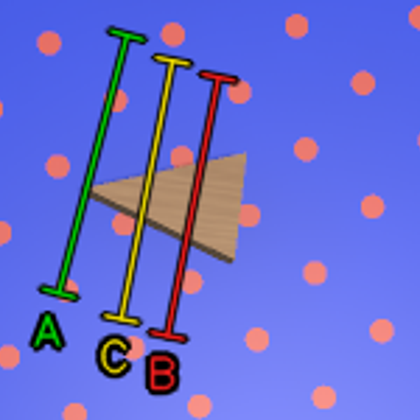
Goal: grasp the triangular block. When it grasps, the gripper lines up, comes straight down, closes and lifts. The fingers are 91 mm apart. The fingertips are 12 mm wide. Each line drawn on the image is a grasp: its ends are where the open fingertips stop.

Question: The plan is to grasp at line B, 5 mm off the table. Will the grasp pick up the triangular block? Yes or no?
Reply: Yes
